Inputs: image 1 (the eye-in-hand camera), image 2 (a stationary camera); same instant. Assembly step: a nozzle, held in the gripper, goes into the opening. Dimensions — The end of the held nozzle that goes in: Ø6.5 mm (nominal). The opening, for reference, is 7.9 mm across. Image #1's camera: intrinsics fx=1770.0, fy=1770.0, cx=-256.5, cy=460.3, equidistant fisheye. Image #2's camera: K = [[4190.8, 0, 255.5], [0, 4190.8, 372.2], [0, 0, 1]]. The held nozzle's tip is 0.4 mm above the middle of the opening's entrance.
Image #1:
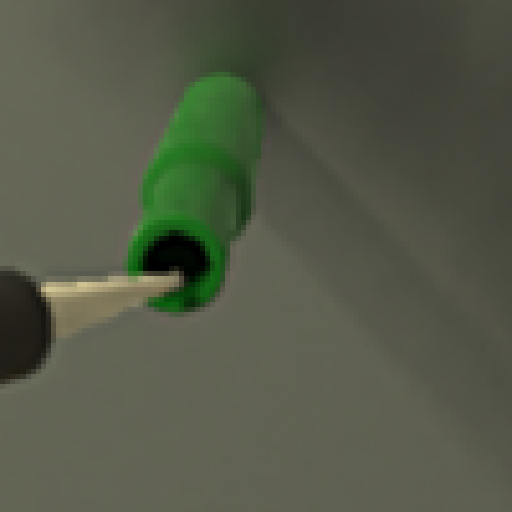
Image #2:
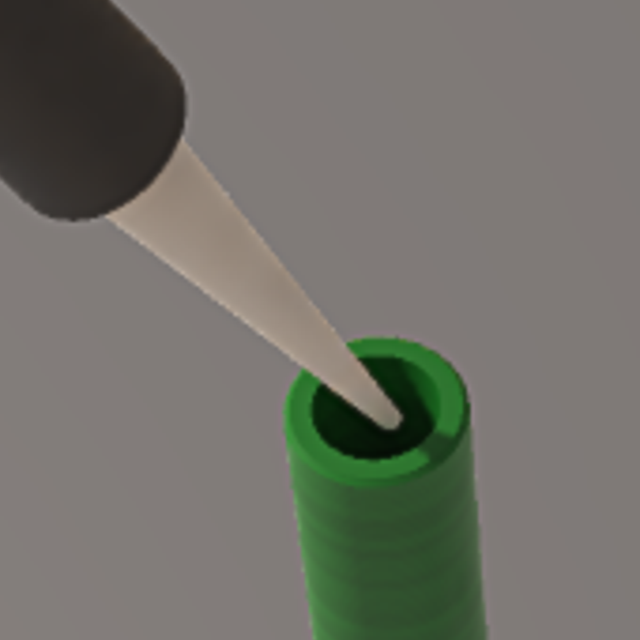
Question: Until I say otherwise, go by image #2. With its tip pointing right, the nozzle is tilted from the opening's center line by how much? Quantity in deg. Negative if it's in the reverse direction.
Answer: 23

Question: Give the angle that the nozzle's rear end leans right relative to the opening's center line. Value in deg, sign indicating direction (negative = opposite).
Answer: -23
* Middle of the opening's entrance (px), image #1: [176, 265]
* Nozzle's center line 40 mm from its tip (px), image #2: [62, 97]
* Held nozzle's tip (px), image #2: [391, 419]
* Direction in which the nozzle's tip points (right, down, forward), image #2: [0.46, 0.43, 0.77]
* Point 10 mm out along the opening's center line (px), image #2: [365, 306]
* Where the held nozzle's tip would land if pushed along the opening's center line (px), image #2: [391, 423]
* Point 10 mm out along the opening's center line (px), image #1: [169, 285]
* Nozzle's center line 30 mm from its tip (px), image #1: [38, 315]
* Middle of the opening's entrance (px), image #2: [376, 407]
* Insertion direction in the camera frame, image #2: [0.09, 0.60, 0.80]

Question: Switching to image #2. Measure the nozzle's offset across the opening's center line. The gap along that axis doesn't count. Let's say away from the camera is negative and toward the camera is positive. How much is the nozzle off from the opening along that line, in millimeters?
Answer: +1.4 mm

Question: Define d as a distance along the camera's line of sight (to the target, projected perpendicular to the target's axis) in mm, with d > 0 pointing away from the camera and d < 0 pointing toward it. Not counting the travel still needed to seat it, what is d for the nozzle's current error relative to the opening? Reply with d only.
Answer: -1.4
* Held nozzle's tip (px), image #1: [177, 280]

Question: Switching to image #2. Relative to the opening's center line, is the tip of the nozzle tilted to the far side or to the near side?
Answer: Far side

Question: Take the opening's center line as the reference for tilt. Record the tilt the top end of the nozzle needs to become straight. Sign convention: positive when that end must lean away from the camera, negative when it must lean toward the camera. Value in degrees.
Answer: 6°
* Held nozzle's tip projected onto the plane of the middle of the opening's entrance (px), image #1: [177, 279]
